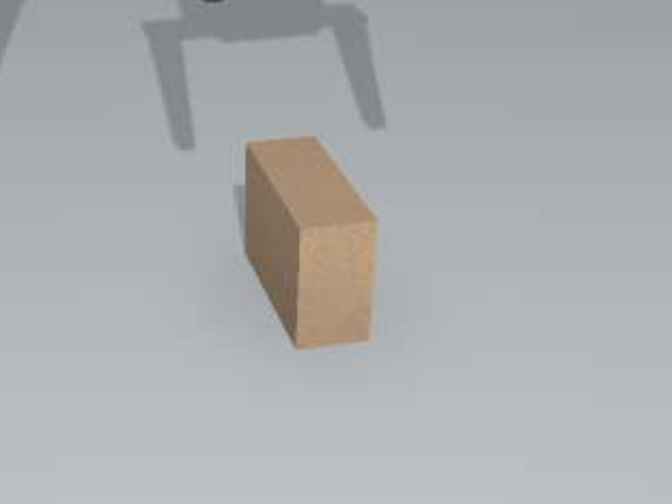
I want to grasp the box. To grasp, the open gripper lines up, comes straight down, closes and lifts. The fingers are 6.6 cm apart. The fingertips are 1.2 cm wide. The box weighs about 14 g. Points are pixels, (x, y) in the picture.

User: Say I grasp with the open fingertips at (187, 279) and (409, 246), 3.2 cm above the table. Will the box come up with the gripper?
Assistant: No.
